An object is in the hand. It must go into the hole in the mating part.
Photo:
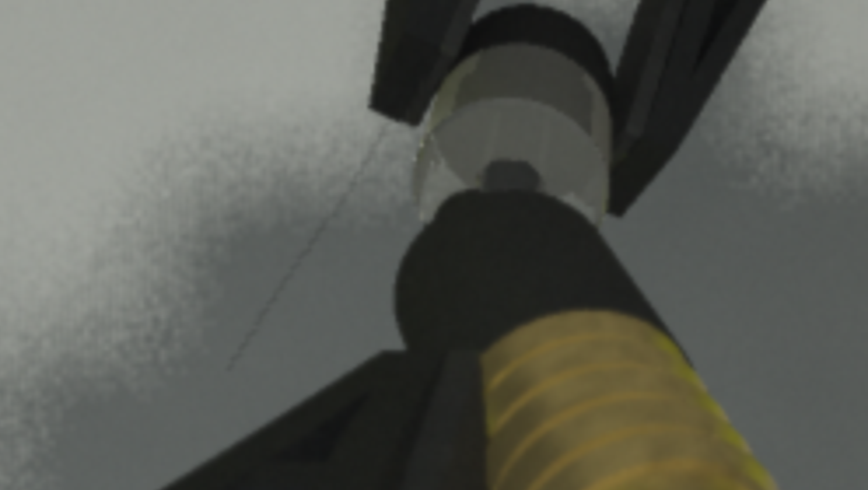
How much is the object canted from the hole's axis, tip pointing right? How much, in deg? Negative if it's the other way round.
-16

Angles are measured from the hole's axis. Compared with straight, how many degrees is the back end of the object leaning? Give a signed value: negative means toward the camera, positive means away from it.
-6°

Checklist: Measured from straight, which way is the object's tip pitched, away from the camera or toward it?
The tip is pitched 6° away from the camera.

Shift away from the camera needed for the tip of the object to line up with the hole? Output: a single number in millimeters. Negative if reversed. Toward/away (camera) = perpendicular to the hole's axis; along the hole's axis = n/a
+3.7

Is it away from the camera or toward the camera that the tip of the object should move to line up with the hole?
Away

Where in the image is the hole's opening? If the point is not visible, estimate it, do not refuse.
(509, 190)

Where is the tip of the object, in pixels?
(468, 221)

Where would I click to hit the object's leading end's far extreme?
(462, 253)

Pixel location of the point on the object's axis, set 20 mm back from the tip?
(537, 355)

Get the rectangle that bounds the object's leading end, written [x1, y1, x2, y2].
[432, 187, 503, 253]

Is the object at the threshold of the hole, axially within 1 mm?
No

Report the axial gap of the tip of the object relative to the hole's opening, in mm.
14.0

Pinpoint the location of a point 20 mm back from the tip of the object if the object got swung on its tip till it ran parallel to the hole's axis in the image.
(434, 373)

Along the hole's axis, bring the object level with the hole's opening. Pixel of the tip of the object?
(486, 140)
